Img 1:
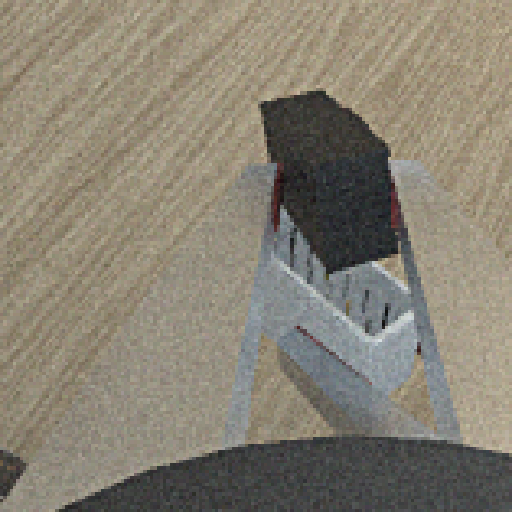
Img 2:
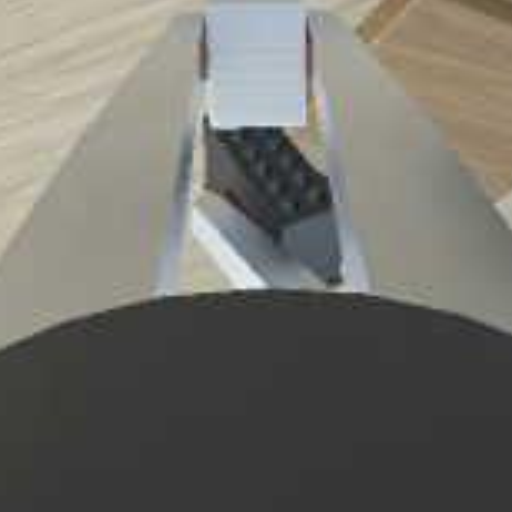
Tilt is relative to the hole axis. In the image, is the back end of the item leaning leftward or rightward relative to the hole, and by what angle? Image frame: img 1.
Leftward, 15°
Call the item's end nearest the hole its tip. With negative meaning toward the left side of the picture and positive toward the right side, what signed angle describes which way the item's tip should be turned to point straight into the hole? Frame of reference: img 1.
-15°
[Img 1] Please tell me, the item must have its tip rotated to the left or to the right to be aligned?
To the left.
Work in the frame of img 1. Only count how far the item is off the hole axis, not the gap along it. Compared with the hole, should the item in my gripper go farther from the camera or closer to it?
It should go farther from the camera.
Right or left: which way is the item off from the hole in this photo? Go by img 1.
It's off to the left.
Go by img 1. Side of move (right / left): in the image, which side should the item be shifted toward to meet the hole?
Right
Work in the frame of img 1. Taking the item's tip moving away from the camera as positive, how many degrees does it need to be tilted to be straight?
13°
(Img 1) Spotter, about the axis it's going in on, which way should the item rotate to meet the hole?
Counterclockwise
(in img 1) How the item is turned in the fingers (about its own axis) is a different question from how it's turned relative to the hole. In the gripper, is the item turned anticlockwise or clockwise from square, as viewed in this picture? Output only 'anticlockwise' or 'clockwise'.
anticlockwise
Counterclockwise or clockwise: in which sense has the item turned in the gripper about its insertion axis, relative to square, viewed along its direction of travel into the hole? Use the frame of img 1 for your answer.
Counterclockwise
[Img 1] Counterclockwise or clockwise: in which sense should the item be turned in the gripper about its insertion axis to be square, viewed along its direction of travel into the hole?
Clockwise
